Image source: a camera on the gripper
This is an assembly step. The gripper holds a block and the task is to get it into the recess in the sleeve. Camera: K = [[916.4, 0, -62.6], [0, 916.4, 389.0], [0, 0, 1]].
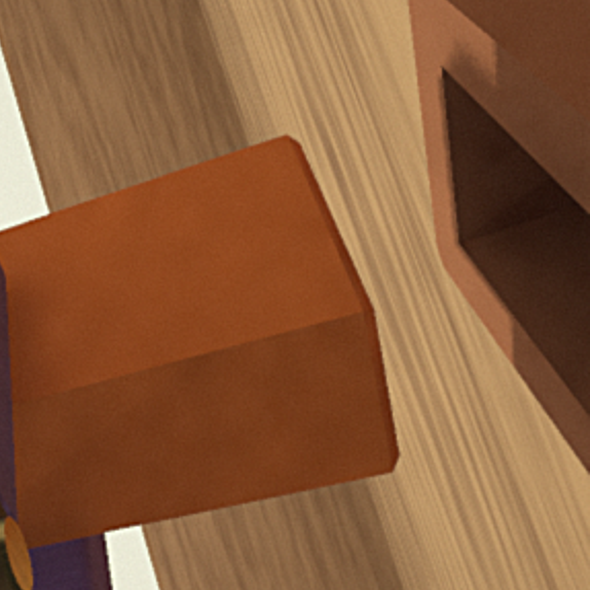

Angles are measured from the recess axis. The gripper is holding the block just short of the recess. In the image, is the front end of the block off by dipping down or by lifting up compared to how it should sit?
down
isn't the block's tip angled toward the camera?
yes
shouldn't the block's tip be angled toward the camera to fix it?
no
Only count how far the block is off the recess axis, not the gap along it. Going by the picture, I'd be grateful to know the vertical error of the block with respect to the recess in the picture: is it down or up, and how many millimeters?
Up, 0.6 mm
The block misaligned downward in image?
No
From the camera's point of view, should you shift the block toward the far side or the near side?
The near side
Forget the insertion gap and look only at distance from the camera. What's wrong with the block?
Too far from the camera.
